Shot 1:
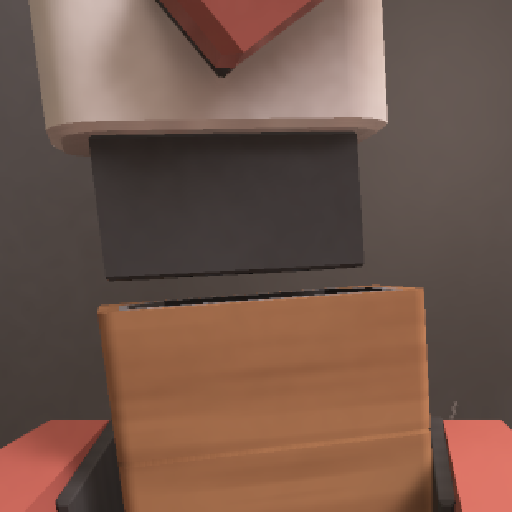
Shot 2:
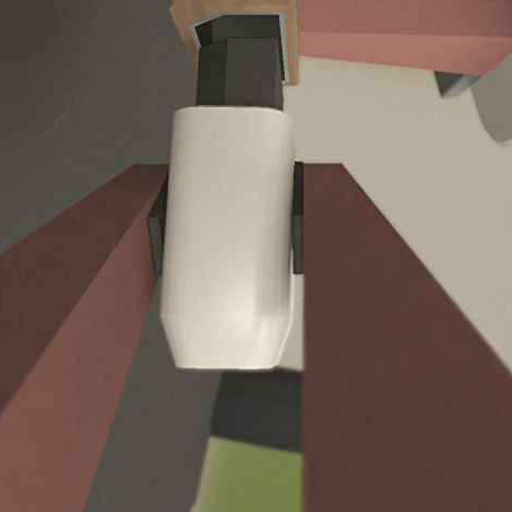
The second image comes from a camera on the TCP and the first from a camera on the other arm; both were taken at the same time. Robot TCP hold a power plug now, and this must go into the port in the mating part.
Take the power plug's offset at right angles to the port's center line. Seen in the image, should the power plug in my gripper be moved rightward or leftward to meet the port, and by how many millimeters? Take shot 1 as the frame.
Rightward, 2 mm
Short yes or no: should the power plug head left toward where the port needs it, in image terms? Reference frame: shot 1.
No
